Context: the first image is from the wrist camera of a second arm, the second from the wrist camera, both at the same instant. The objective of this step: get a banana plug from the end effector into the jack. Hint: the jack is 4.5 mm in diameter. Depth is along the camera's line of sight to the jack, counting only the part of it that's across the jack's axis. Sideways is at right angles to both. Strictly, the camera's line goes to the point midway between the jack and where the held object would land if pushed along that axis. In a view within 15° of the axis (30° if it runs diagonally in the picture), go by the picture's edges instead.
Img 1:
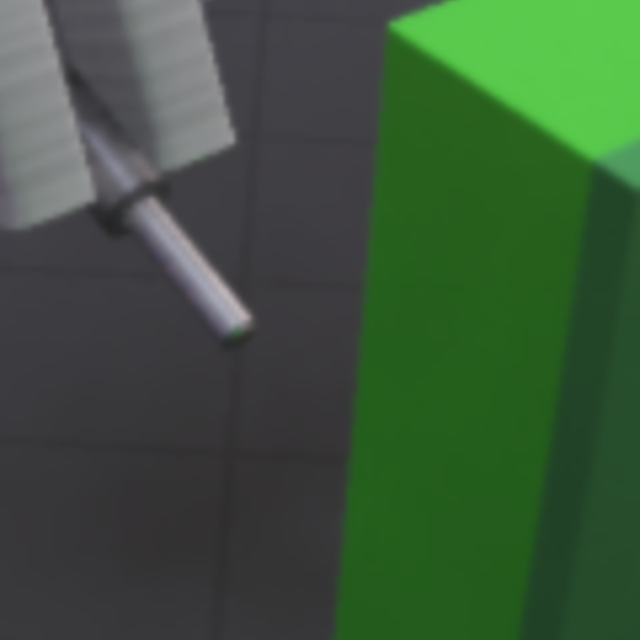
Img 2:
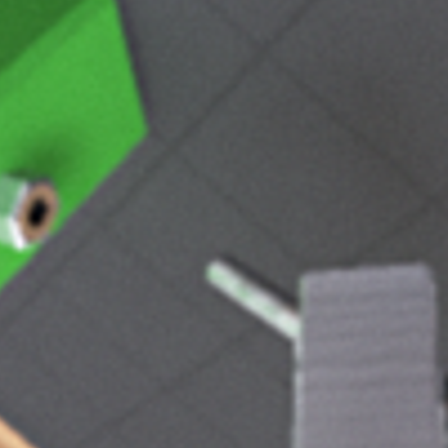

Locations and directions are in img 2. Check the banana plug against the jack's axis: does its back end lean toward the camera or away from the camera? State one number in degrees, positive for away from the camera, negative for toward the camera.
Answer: -11.1

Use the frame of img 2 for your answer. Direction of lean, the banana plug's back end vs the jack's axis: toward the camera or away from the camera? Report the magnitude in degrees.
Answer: Toward, 11.1 deg

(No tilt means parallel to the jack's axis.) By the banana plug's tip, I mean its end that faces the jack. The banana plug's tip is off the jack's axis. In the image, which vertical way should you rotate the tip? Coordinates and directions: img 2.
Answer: Down
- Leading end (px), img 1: [241, 339]
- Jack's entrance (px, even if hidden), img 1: [432, 485]
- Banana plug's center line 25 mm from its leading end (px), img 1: [98, 159]
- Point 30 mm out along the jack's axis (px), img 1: [226, 317]
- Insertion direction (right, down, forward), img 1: [0.61, 0.50, -0.62]
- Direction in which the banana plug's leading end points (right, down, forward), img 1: [0.57, 0.72, -0.40]
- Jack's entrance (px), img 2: [37, 213]
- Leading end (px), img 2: [217, 266]
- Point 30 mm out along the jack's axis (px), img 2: [228, 277]
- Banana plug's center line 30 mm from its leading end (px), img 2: [398, 386]
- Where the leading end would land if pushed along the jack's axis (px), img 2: [43, 207]
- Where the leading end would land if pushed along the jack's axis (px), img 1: [431, 495]

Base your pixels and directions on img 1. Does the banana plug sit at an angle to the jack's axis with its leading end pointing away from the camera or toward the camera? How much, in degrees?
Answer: Away, 14.0 deg

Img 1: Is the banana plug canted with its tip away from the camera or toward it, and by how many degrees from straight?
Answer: Tip away from the camera, 14.0°
